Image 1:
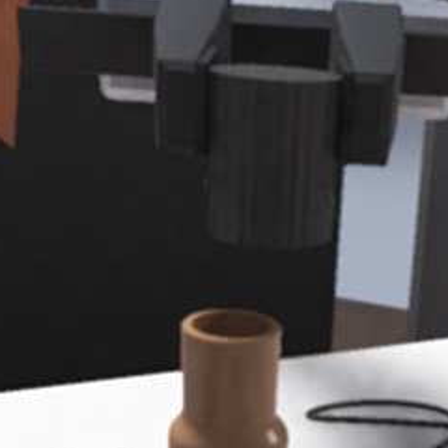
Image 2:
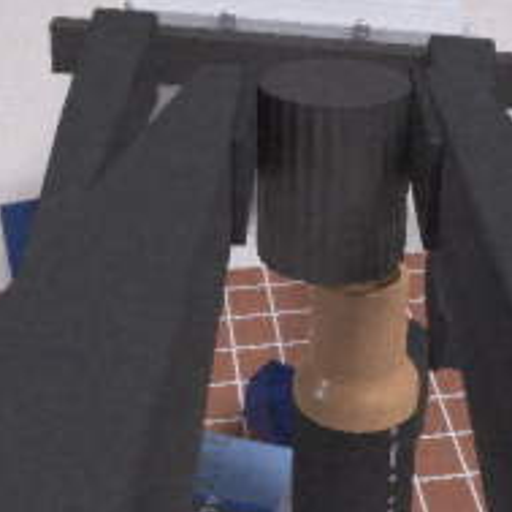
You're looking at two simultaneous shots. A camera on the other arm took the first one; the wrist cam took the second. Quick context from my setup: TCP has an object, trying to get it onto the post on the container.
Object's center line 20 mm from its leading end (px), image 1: (274, 101)
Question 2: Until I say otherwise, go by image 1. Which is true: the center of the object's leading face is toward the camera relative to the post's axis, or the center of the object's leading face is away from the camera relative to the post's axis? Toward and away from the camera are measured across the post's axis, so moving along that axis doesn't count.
Away
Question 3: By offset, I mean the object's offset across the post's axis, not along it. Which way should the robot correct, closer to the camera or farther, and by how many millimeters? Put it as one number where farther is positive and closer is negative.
-15 mm
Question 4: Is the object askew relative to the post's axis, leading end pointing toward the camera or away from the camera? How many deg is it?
0.0°
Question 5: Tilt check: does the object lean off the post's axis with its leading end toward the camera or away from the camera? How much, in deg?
0.0°
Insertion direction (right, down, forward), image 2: [-0.02, 0.95, 0.31]
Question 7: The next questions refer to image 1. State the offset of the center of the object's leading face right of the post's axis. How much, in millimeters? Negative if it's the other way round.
5
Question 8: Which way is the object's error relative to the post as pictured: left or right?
Right
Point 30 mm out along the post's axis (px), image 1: (237, 119)
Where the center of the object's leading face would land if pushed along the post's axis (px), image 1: (266, 297)
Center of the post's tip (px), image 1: (231, 324)
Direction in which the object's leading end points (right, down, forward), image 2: [-0.02, 0.95, 0.31]
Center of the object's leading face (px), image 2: (330, 250)
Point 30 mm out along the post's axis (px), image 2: (367, 82)
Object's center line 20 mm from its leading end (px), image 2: (334, 111)
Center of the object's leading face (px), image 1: (268, 232)
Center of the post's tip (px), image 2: (360, 271)
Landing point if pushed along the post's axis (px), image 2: (328, 320)
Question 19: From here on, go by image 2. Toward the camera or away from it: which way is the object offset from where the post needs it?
Toward
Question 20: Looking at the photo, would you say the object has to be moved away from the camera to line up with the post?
Yes
